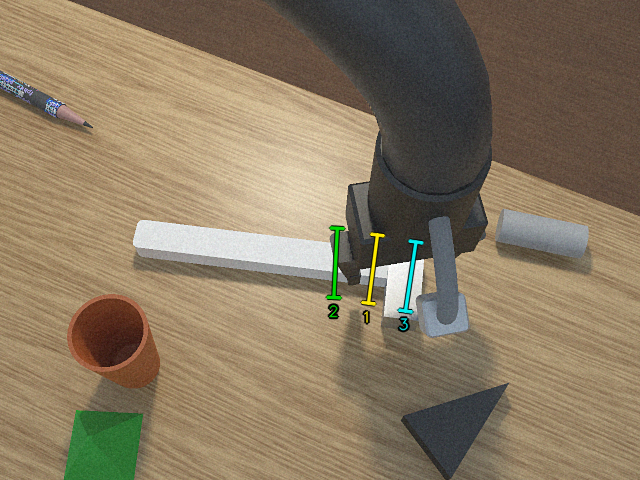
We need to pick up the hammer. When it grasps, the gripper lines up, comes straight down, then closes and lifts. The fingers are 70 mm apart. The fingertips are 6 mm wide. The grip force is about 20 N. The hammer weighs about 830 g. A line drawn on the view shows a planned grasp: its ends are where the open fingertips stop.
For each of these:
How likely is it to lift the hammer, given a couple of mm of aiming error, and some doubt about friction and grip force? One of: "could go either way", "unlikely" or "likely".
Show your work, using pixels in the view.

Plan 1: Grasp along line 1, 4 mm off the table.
Open fingertips: (368, 303) and (377, 234)
Way in: clear.
The fingers overlap it by 19 mm from their tips.
Width at the pads: 28 mm
Once gripped, the pads press on it head-on.
Weight: about 830 g
Center of mass: (387, 271), 14 mm horizontally from the middle of where it's gripped
The pads can hold that.
Answer: likely
